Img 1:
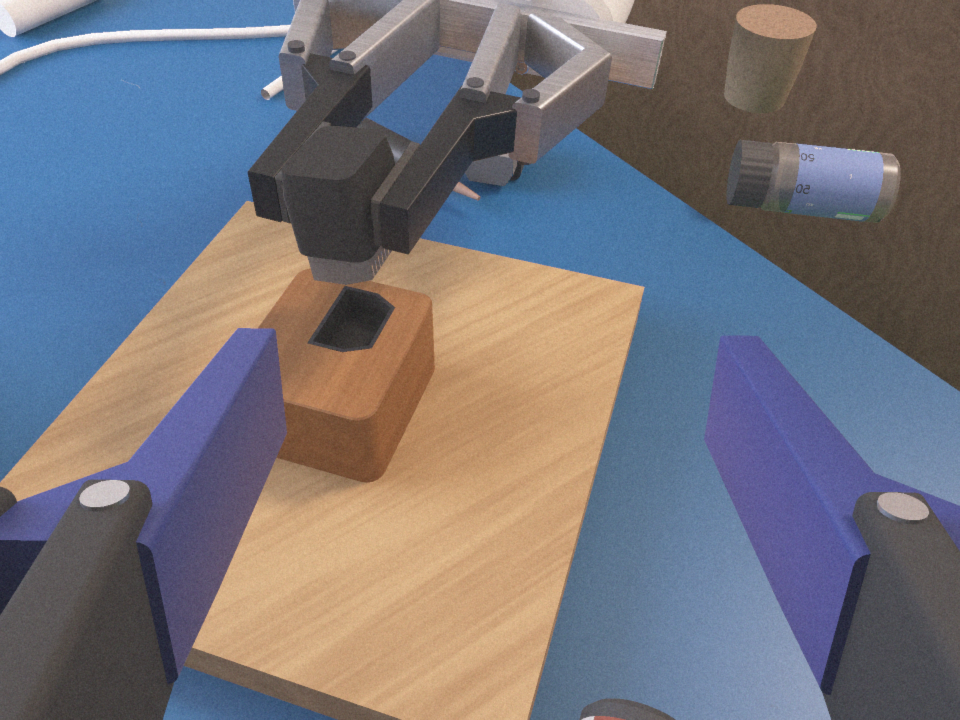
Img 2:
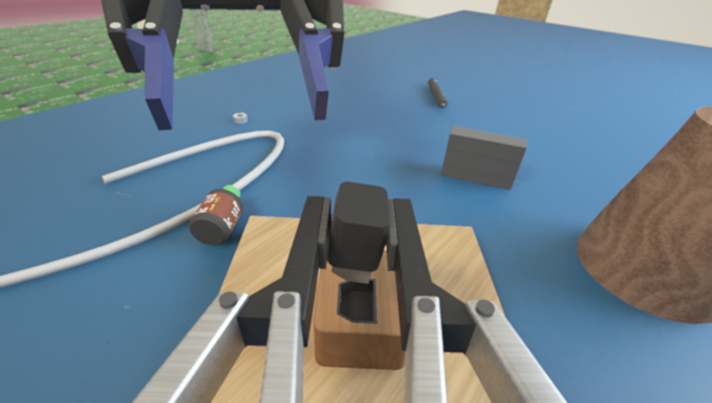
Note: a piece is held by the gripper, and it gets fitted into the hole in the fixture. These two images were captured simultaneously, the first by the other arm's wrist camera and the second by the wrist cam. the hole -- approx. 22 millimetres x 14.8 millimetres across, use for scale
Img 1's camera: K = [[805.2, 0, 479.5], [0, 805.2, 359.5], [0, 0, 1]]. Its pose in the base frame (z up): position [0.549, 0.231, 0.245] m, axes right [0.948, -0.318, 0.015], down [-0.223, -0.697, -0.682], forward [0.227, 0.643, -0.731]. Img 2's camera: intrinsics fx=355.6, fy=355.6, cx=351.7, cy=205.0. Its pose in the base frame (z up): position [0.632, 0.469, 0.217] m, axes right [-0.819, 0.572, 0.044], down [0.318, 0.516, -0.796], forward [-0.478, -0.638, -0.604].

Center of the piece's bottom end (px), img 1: (358, 258)
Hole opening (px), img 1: (355, 320)
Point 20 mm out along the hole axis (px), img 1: (347, 264)
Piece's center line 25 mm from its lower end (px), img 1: (338, 170)
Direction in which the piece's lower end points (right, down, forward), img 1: [0.08, 0.73, 0.68]
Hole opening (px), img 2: (357, 299)
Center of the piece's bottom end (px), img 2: (350, 260)
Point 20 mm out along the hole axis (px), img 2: (359, 267)
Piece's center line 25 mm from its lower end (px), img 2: (361, 213)
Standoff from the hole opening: 23 mm
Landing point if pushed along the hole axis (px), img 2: (348, 297)
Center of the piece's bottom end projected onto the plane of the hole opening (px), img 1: (367, 325)

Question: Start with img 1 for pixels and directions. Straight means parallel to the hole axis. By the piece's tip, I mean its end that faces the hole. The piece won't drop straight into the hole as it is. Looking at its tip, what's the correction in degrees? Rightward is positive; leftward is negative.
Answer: -5°

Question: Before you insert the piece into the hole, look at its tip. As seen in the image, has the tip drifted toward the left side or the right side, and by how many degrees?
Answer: The right side, 5 degrees

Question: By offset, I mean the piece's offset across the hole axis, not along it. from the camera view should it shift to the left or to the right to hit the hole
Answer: to the left

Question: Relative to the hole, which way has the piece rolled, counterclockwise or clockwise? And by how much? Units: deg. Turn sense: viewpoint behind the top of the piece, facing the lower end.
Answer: 0°

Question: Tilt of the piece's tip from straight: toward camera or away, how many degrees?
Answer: Toward, 5°

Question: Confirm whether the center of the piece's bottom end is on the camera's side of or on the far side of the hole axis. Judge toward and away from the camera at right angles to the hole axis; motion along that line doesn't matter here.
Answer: Camera's side

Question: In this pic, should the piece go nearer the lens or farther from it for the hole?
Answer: Farther

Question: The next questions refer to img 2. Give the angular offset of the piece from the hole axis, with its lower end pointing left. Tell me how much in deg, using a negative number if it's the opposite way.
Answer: +7

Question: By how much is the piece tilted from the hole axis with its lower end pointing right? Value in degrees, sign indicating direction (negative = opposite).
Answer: -7

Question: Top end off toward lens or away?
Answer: toward

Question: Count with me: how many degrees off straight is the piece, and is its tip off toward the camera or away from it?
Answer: 2 degrees, away from the camera.
